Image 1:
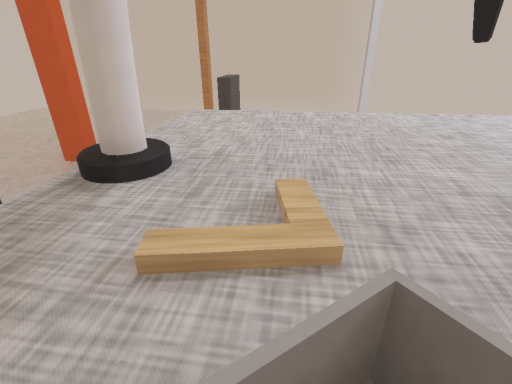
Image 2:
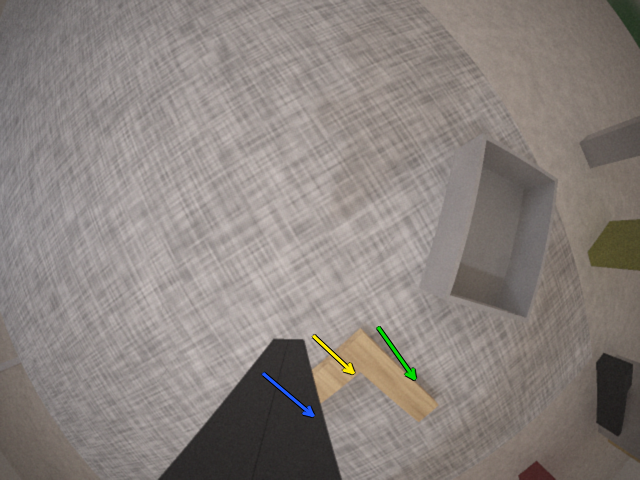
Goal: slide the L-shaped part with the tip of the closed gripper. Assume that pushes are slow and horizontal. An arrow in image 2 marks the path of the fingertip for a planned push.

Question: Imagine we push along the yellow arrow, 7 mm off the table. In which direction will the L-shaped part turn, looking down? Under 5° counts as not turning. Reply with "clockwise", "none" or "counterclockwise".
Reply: none
